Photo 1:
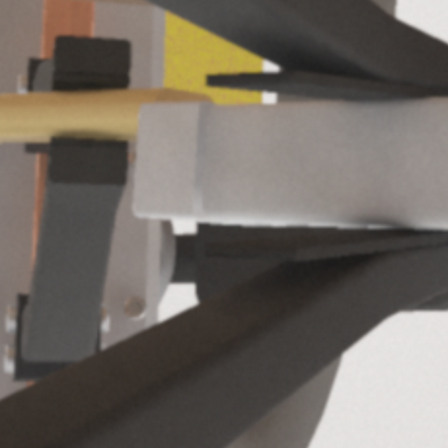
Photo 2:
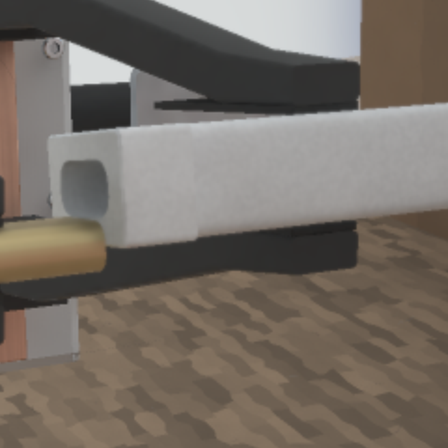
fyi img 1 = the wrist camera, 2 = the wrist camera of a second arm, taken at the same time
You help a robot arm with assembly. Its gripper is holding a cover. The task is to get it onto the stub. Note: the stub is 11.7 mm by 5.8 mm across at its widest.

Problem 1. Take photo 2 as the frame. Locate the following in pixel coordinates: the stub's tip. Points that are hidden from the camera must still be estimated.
(82, 243)
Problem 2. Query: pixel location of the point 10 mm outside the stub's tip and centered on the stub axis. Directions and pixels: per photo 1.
(253, 113)
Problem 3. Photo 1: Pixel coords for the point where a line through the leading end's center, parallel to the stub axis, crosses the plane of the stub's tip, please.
(183, 166)
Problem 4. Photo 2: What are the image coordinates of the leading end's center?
(83, 188)
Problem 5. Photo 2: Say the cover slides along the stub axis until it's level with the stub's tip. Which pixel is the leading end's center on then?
(79, 189)
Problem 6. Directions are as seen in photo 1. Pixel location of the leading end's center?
(187, 166)
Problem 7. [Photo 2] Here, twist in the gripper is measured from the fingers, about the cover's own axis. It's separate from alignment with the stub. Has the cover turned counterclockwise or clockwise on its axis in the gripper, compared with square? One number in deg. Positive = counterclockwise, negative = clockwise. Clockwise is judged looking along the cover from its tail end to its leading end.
-5
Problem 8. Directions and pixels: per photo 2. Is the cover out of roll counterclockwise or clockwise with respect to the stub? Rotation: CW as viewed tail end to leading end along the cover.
Clockwise
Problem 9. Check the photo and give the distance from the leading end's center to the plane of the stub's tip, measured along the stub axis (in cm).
0.05
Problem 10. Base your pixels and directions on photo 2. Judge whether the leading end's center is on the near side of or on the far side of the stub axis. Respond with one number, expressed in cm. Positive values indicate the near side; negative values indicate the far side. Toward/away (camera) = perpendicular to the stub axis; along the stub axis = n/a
0.06
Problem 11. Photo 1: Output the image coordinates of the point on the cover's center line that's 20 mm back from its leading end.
(327, 166)
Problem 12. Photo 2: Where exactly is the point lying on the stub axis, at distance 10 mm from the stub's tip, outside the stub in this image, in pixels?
(159, 234)
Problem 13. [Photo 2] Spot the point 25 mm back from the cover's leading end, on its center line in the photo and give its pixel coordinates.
(268, 171)
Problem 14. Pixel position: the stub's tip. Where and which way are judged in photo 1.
(186, 114)
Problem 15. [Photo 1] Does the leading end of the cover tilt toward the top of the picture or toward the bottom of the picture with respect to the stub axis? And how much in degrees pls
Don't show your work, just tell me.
0 degrees
